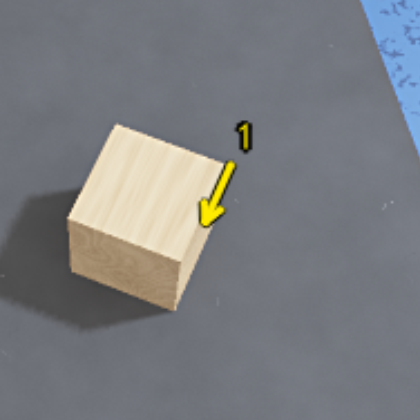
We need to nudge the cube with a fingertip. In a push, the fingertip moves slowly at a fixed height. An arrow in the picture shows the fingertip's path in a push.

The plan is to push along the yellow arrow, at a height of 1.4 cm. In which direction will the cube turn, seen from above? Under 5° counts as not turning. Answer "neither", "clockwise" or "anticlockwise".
clockwise
